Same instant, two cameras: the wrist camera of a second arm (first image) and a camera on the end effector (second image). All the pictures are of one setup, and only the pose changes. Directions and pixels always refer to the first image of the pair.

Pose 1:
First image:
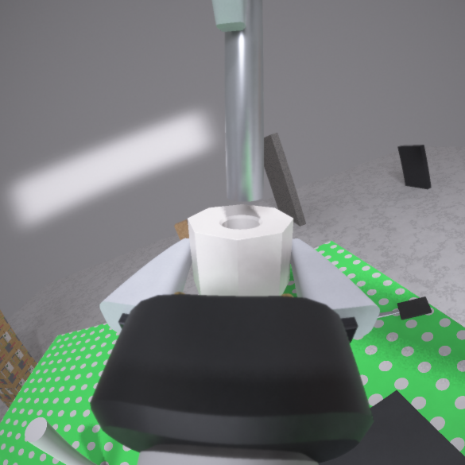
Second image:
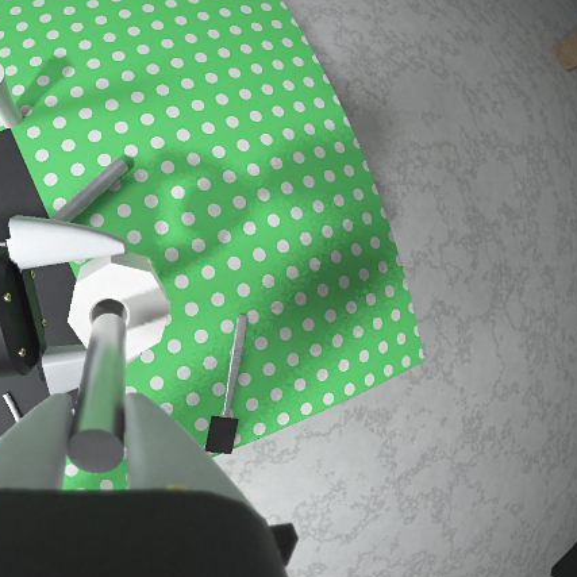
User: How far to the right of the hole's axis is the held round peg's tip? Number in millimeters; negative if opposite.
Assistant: 2.3

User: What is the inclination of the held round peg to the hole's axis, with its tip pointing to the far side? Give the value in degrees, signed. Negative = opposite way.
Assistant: 2

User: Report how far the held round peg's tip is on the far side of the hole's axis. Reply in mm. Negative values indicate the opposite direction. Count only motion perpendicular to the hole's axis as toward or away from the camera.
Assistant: -0.4
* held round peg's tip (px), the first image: (245, 196)
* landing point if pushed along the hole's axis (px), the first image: (245, 221)

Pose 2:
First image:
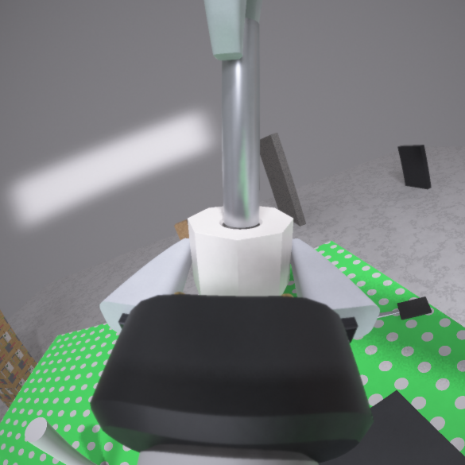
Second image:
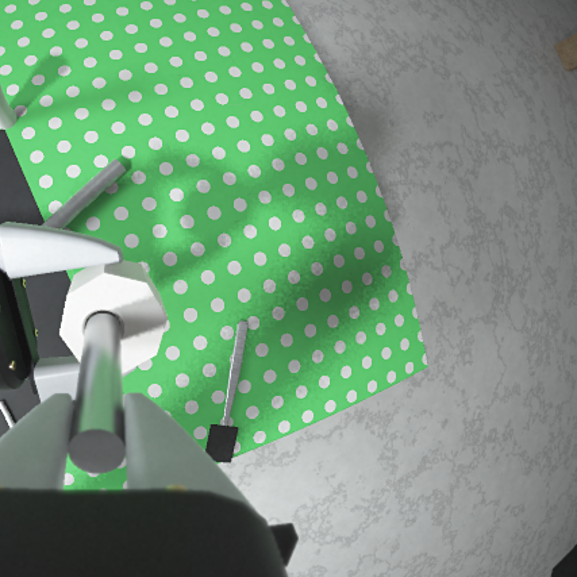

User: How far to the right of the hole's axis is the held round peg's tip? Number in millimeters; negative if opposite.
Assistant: 0.4

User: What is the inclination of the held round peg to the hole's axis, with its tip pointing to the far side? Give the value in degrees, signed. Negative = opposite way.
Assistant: 0

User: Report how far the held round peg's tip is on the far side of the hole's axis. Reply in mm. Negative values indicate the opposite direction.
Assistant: -0.1
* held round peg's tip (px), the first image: (241, 221)
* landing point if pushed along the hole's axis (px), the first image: (241, 221)

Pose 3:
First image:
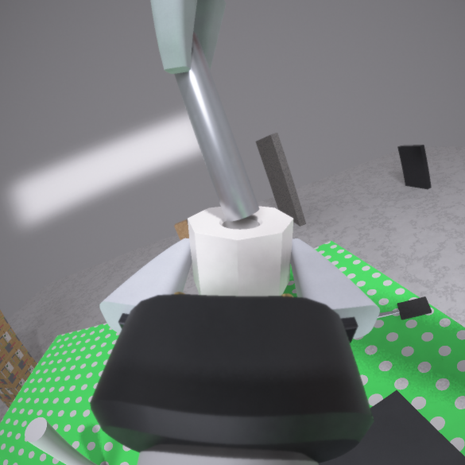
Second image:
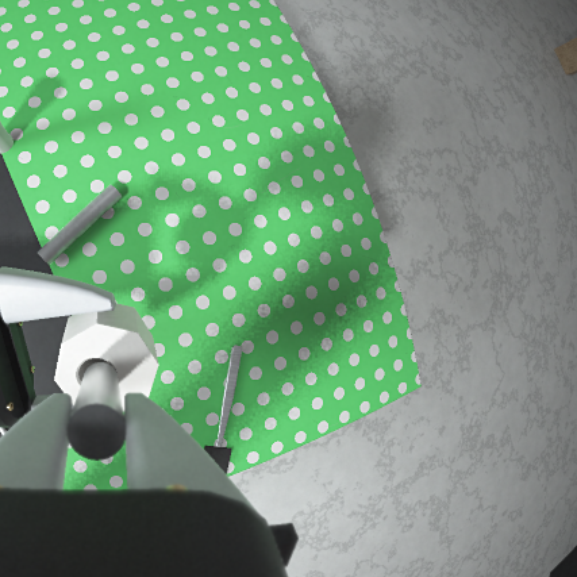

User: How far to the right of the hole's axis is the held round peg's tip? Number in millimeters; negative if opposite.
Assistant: 1.0

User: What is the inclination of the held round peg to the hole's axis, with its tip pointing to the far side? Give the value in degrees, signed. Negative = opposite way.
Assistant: -5

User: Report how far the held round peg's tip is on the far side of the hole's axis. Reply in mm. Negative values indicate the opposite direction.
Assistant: 2.2
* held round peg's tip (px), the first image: (242, 214)
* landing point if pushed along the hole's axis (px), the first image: (242, 220)
